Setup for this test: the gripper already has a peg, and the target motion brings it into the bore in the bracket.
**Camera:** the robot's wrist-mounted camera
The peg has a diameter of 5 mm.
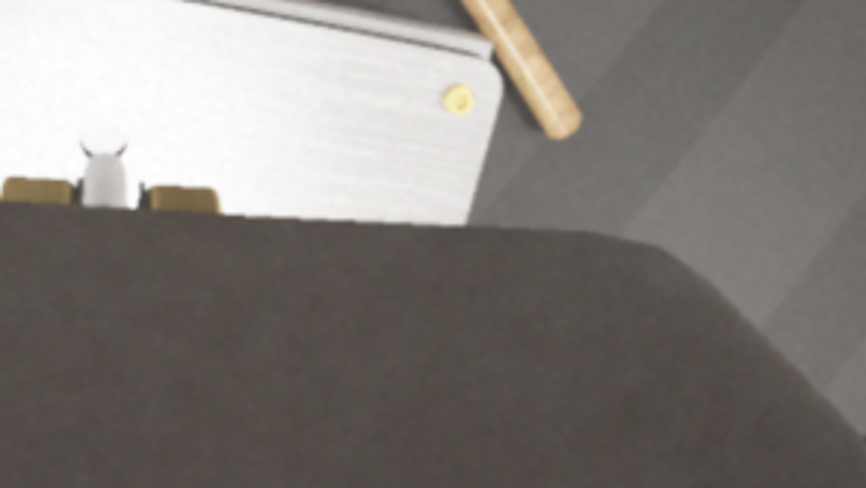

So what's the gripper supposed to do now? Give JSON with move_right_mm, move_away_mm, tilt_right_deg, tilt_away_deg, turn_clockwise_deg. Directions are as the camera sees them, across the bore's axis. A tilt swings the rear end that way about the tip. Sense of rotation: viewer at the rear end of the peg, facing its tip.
{"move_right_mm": -0.2, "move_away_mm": 0.0, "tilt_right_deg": 0, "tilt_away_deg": 0, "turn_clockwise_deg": 0}
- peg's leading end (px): (105, 172)
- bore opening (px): (103, 141)
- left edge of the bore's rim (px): (78, 141)
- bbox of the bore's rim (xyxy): [78, 117, 128, 164]
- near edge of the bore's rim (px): (103, 117)
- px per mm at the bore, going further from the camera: 7.8
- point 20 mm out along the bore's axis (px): (103, 201)
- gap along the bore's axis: 11.1 mm
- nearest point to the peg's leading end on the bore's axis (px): (103, 172)
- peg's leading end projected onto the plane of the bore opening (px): (105, 141)
